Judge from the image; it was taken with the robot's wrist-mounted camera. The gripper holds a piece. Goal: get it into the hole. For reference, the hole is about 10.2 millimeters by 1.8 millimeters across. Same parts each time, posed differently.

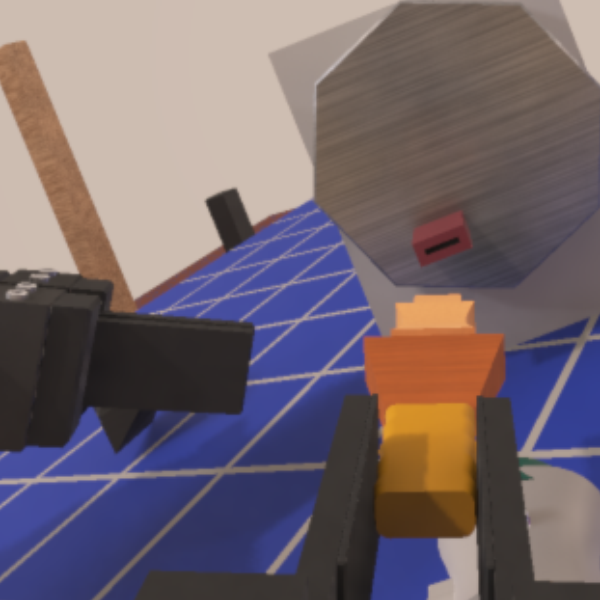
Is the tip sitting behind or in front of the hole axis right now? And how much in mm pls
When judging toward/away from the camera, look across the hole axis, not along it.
In front, 2.8 mm
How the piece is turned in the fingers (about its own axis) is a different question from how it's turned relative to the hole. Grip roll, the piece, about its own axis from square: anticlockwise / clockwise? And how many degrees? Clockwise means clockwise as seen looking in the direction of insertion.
Anticlockwise, 2 deg
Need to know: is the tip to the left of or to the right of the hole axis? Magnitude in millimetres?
Left, 1.1 mm
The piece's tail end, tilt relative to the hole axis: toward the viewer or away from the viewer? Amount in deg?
Away, 2 deg
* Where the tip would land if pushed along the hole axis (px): (438, 236)

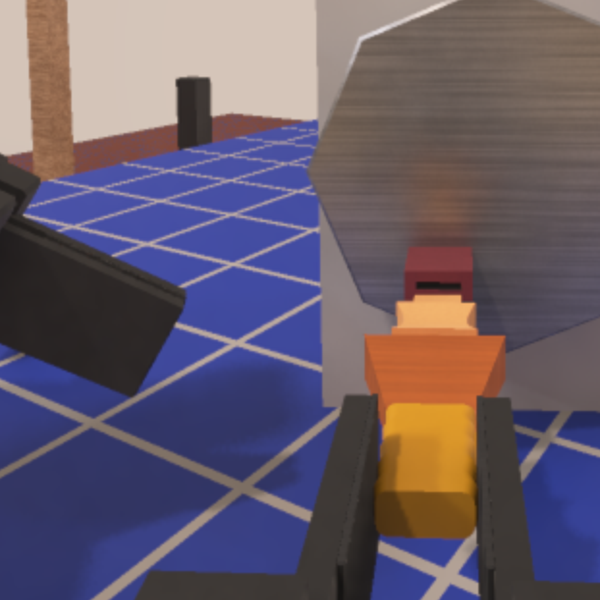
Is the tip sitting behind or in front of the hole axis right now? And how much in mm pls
0.0 mm
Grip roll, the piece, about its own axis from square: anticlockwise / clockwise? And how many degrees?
0 deg
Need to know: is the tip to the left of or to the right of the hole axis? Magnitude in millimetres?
0.0 mm
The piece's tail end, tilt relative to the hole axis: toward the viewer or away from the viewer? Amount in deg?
0 deg
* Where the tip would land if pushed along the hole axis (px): (438, 286)
